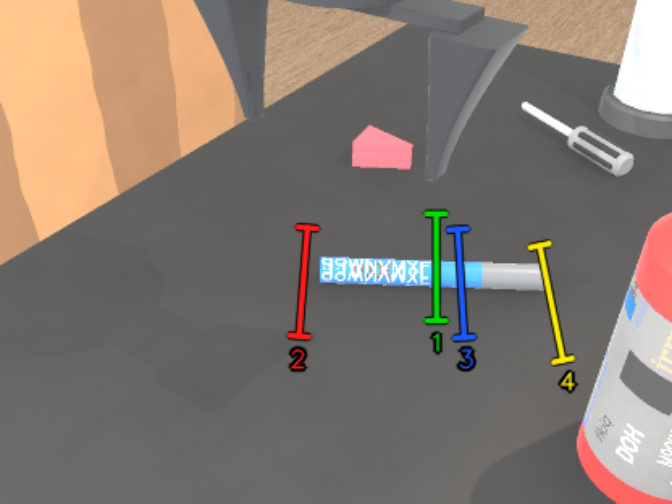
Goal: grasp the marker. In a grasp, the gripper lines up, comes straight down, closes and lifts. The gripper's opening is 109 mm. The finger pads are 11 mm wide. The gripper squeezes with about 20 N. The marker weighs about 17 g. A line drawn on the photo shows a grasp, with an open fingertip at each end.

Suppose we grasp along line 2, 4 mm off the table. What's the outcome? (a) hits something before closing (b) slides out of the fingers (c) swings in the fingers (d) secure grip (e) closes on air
e
